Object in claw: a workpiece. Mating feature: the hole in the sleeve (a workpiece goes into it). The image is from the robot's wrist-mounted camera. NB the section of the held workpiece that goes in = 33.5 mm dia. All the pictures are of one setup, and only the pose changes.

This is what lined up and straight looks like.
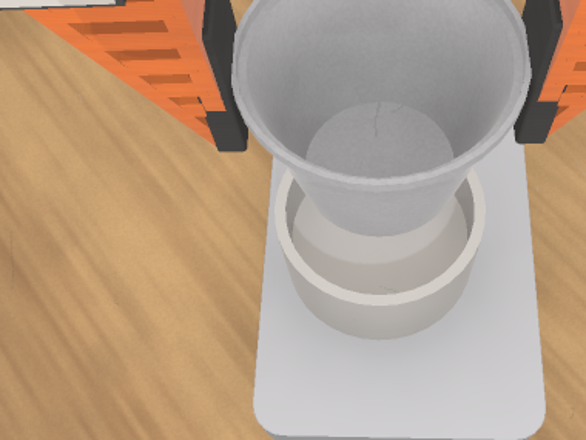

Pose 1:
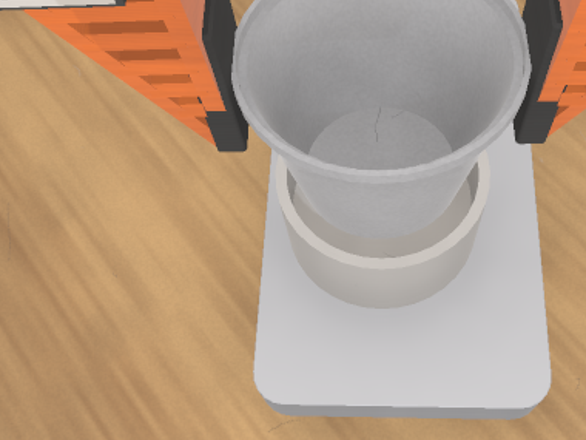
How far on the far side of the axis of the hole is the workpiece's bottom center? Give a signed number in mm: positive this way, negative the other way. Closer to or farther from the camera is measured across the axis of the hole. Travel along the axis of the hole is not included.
-7.3

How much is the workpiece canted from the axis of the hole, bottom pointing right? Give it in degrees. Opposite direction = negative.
0

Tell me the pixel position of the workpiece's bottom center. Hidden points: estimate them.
(380, 169)

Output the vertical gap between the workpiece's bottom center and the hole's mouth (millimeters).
12.3 mm

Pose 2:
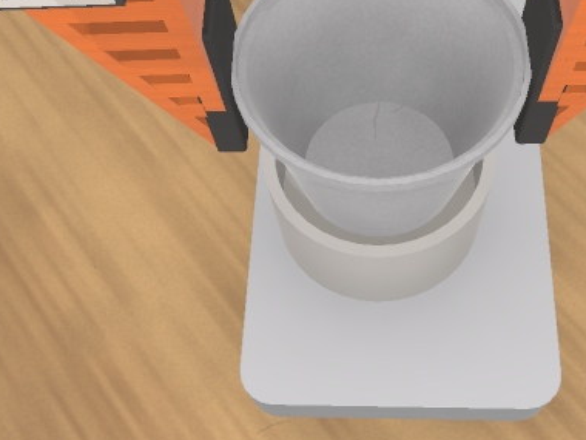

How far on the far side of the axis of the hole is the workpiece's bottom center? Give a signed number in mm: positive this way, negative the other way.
-3.8

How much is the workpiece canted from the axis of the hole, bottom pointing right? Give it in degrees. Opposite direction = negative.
0

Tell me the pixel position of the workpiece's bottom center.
(379, 165)

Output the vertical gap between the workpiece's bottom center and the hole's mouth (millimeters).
0.2 mm

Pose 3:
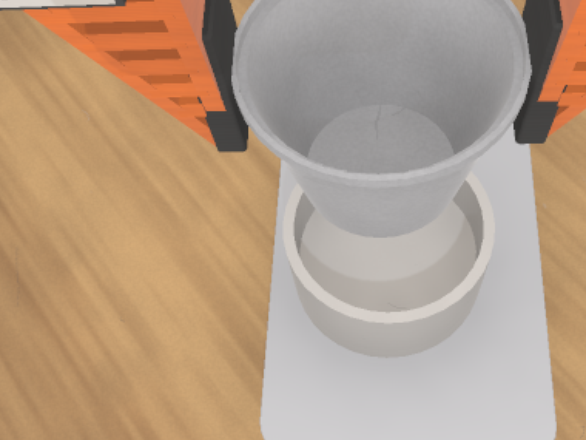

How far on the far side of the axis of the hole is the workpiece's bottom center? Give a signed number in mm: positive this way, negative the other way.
3.0

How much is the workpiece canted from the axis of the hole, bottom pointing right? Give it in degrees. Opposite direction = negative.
0

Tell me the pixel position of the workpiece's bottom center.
(380, 167)

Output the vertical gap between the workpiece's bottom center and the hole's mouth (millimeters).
19.0 mm

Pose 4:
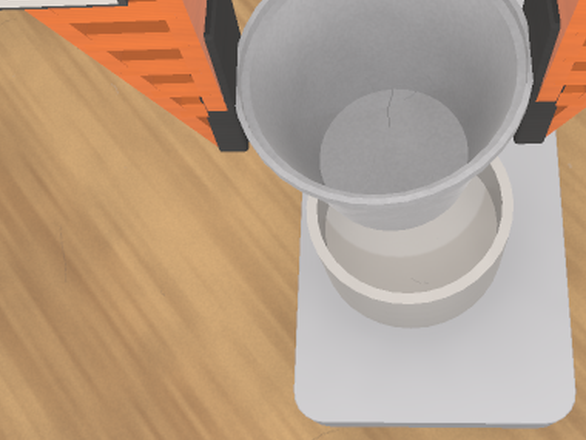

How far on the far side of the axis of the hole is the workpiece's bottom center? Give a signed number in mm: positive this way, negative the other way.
2.1

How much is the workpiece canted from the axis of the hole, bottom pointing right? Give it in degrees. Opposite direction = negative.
1

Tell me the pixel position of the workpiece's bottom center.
(393, 157)

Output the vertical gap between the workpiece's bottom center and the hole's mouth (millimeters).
21.2 mm

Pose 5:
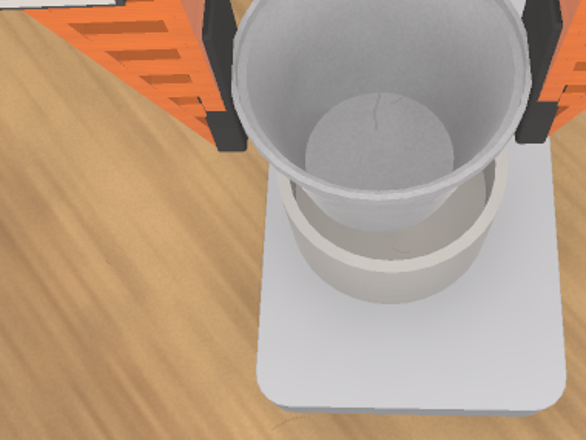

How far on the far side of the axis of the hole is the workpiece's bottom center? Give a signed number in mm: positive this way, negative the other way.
-0.4

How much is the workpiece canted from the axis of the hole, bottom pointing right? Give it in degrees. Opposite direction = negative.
0

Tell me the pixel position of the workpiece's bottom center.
(379, 159)

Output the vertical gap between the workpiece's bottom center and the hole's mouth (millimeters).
2.1 mm

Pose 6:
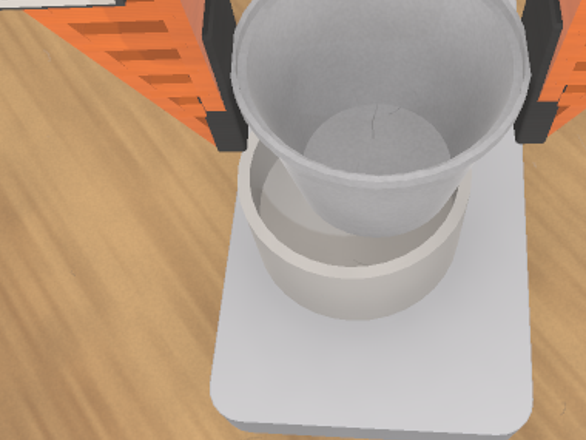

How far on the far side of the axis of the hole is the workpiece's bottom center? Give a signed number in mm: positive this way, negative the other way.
0.3

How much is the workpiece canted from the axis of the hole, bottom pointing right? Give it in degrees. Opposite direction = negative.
-1

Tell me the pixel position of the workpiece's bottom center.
(376, 167)

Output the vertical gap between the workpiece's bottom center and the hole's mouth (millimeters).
0.6 mm
